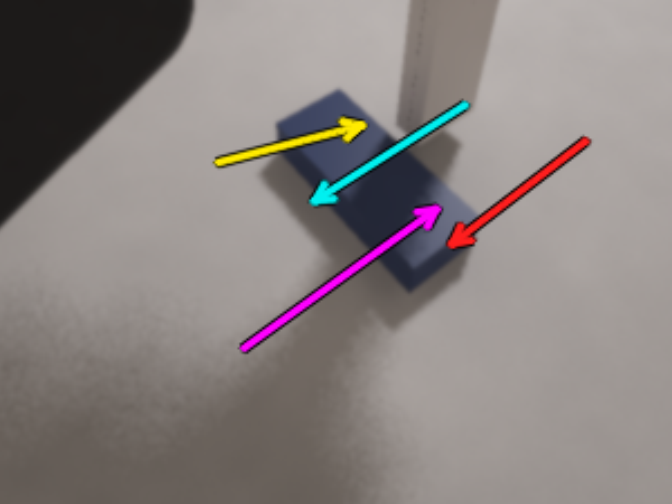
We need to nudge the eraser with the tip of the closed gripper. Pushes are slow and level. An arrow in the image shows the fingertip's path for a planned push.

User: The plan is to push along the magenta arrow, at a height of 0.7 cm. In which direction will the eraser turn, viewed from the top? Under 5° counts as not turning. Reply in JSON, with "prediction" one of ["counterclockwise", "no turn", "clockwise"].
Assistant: {"prediction": "counterclockwise"}
